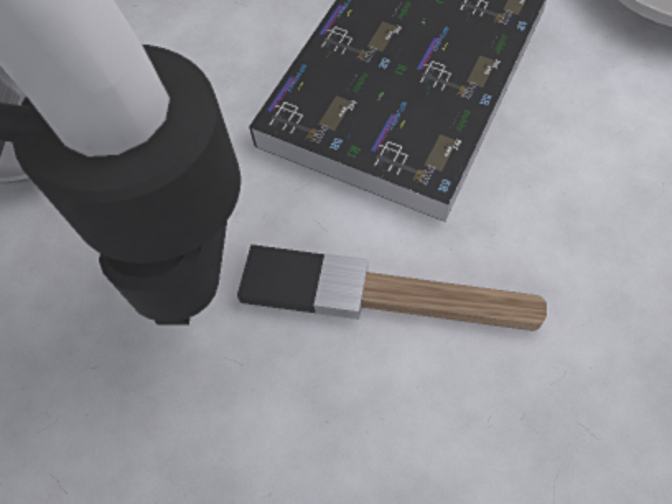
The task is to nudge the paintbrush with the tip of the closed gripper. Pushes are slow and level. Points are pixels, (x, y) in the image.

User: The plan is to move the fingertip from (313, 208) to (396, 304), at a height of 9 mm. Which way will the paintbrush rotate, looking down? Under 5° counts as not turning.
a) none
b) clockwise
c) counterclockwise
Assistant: a
